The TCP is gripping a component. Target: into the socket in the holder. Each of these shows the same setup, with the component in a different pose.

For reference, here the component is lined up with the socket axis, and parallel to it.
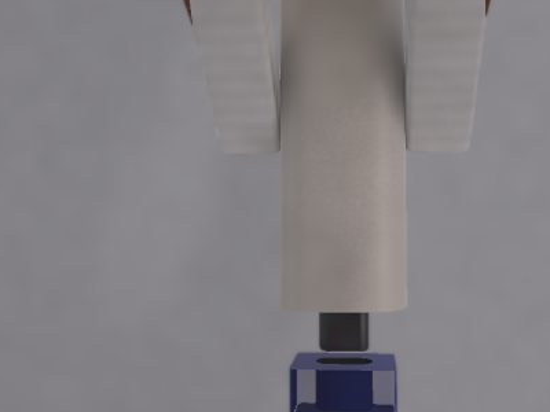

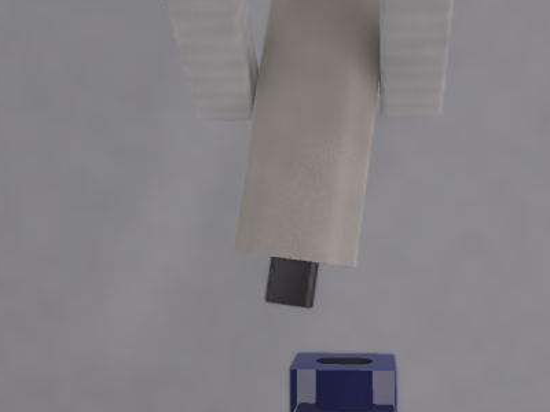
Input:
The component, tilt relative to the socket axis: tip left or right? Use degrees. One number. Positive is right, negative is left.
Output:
-8
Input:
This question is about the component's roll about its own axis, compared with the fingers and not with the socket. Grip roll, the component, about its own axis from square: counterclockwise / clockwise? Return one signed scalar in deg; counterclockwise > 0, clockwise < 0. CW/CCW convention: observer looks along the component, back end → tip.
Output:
0
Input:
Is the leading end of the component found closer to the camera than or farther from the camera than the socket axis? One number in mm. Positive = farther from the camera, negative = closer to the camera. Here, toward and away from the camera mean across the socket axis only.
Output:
1
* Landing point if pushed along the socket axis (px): [288, 360]
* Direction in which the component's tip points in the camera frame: [-0.13, 0.98, -0.13]

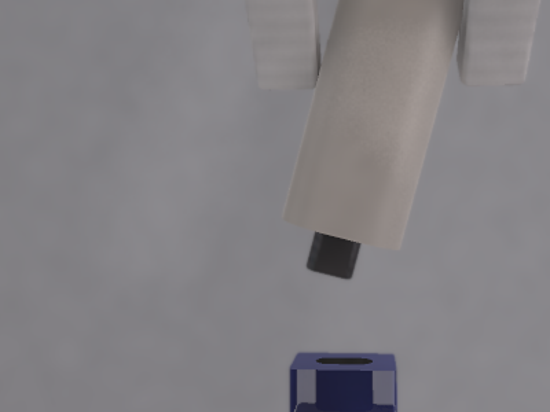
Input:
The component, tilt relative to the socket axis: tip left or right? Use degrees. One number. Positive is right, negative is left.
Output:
-15
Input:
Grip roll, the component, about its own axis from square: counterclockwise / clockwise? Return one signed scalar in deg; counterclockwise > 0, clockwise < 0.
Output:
8
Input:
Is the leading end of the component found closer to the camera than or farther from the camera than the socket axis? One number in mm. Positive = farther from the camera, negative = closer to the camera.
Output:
3
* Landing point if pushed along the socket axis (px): [328, 355]
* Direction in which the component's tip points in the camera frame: [-0.25, 0.97, 0.05]

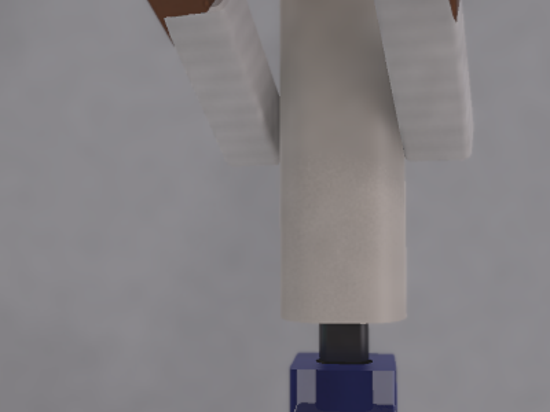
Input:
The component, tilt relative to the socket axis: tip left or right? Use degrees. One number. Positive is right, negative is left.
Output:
0
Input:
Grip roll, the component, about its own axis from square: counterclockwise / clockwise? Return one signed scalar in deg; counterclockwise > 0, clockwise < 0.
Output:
14
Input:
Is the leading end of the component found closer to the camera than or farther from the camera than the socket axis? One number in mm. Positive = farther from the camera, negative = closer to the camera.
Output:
0
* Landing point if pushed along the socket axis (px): [344, 360]
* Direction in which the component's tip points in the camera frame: [0.00, 1.00, -0.04]

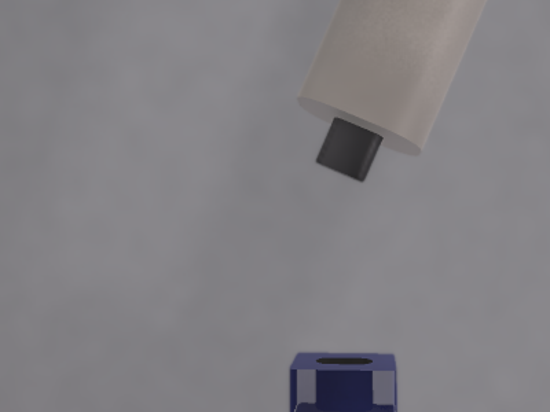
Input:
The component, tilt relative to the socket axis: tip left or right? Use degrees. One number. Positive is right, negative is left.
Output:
-24
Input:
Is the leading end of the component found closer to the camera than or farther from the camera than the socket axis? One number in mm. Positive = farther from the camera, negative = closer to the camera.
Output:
-7
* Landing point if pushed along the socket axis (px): [340, 373]
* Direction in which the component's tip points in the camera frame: [-0.40, 0.92, -0.03]

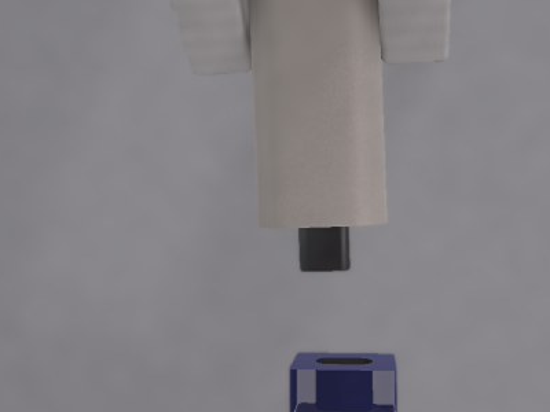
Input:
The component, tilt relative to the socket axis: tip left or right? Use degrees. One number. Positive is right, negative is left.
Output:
2
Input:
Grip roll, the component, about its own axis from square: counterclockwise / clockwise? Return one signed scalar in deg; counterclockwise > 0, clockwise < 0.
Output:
2
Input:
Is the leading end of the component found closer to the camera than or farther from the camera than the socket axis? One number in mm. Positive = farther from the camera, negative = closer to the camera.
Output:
-3
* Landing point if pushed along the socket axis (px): [325, 365]
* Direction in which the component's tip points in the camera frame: [0.04, 1.00, 0.00]

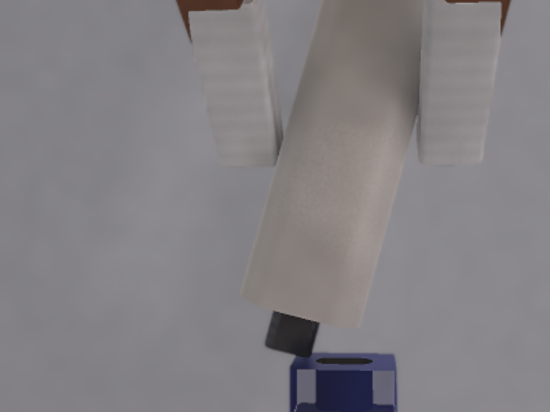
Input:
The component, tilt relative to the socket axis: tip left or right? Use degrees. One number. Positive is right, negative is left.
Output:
-16
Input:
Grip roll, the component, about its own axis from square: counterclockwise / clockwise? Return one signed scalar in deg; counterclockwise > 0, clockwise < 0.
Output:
11
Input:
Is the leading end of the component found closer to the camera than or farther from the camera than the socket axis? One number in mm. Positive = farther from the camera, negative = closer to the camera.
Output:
2
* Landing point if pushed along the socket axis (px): [287, 358]
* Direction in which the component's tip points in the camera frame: [-0.26, 0.96, -0.04]

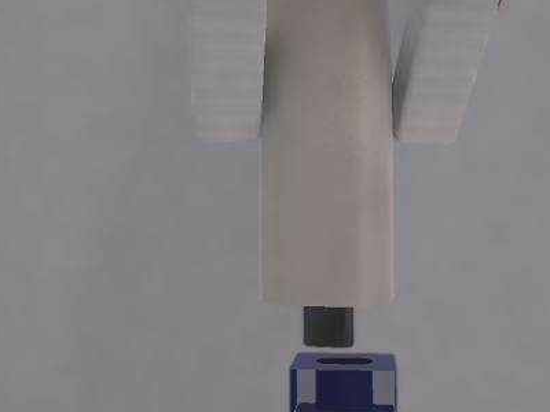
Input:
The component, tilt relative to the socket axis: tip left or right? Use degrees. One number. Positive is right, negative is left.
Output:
0
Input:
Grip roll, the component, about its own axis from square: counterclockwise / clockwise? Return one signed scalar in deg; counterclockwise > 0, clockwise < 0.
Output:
-21
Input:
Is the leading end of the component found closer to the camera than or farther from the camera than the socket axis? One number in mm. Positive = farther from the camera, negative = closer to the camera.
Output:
-3
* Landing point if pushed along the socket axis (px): [328, 366]
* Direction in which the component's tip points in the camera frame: [0.00, 1.00, -0.04]
